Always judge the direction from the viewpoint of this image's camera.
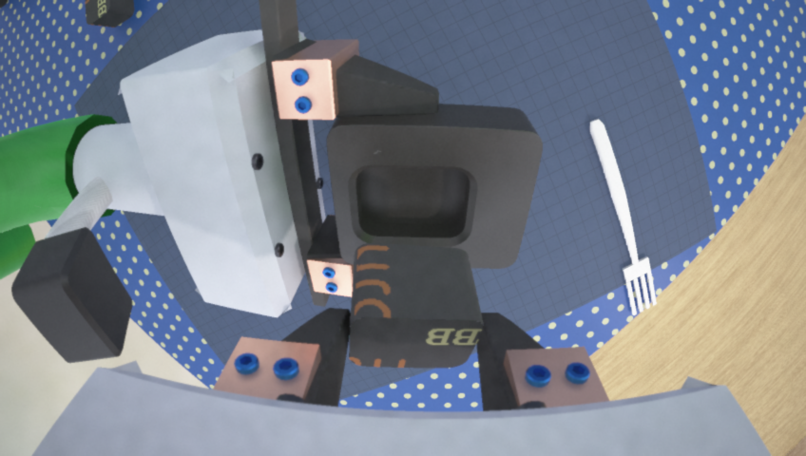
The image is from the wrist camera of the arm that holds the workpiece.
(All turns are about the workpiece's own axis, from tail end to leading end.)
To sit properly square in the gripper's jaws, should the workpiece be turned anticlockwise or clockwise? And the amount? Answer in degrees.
7 degrees anticlockwise
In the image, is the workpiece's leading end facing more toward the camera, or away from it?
Away
